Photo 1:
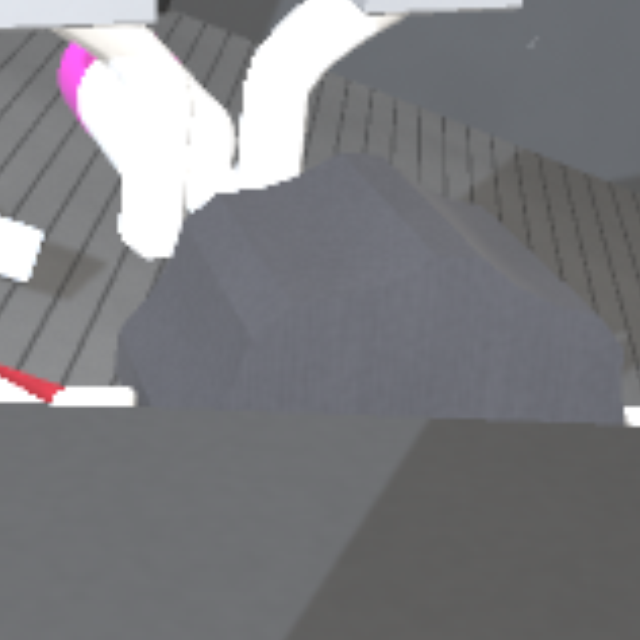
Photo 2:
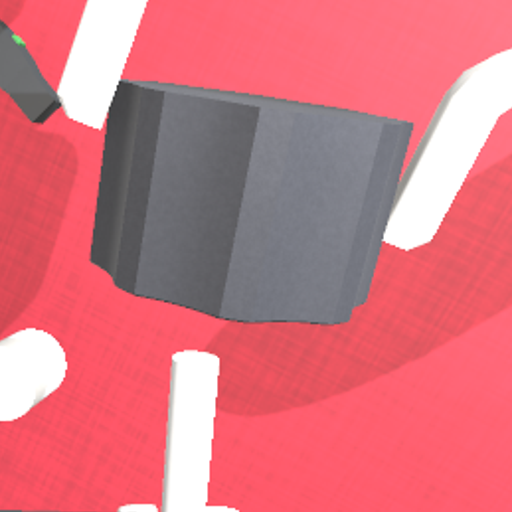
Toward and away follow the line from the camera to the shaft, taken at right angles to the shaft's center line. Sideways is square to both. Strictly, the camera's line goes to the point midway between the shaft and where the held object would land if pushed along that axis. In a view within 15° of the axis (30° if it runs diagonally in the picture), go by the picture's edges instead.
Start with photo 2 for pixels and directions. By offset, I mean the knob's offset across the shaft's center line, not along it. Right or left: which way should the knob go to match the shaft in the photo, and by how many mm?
Left, 3.1 mm
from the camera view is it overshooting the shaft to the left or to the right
to the right
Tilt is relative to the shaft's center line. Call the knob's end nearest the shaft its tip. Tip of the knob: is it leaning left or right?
Left.
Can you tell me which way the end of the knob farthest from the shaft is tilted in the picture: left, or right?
Right
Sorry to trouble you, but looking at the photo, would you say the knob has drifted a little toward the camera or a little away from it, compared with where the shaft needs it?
toward
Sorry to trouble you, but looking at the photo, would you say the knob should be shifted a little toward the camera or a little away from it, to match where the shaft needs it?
away
